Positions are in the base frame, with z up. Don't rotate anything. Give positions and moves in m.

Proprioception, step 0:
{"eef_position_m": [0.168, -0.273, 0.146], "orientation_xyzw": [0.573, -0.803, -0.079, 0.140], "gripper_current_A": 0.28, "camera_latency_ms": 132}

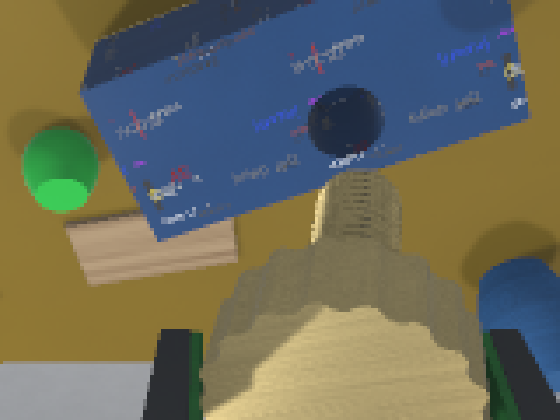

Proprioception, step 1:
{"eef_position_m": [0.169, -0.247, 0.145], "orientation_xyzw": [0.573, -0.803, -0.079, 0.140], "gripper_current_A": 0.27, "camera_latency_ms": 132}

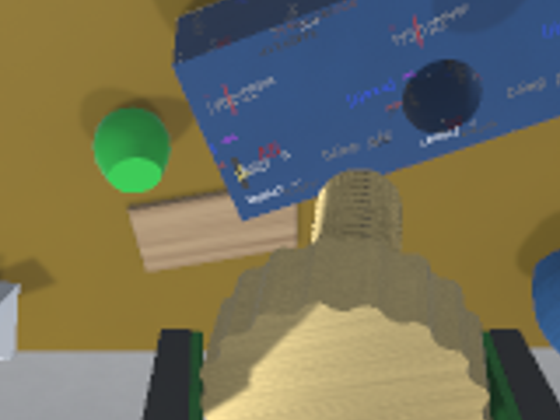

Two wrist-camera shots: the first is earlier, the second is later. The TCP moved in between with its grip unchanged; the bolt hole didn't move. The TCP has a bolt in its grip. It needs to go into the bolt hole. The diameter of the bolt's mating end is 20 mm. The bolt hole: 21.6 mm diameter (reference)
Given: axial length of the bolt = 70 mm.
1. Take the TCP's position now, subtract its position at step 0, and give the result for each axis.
[0.001, 0.026, -0.001]
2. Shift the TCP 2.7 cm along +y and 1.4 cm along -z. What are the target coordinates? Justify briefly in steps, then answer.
Now at [0.169, -0.247, 0.145]
Move by [0.000, 0.027, -0.014]
x: 0.169 + 0.000 = 0.169
y: -0.247 + 0.027 = -0.220
z: 0.145 - 0.014 = 0.131
Answer: [0.169, -0.220, 0.131]
